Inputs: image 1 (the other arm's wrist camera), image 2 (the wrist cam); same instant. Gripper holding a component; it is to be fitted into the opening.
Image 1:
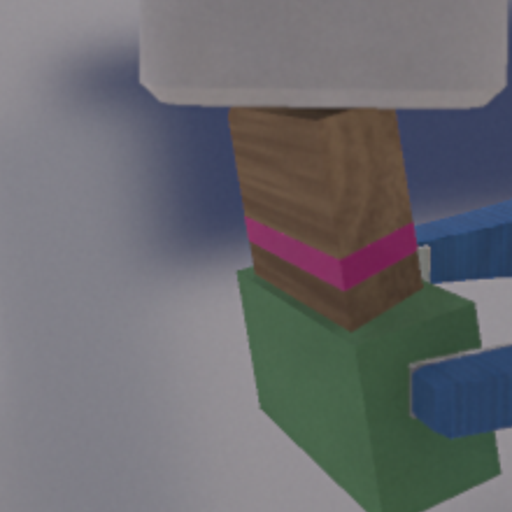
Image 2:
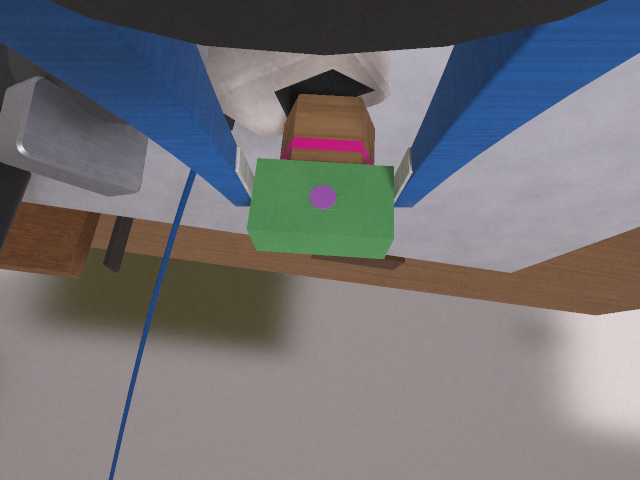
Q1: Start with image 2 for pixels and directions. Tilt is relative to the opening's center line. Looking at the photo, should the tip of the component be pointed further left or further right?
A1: It should be pointed further left.
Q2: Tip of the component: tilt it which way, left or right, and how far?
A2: 4° to the left
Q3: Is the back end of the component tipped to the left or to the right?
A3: left
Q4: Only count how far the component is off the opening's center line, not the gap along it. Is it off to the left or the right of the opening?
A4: right
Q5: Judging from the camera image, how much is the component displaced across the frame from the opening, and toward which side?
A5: 5 mm toward the right
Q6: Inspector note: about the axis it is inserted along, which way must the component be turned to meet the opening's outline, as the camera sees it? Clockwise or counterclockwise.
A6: counterclockwise
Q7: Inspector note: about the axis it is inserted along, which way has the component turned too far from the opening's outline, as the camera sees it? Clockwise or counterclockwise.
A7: clockwise
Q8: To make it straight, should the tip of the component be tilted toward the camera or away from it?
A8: The tip should be tilted 9° toward the camera.
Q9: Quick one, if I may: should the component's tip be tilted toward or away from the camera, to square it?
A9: Toward
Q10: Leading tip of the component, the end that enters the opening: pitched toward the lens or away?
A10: Away
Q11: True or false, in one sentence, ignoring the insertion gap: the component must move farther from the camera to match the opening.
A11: False, it must not move farther from the camera.
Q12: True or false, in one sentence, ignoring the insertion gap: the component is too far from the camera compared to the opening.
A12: True, it is too far from the camera.
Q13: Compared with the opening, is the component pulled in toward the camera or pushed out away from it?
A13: Pushed out
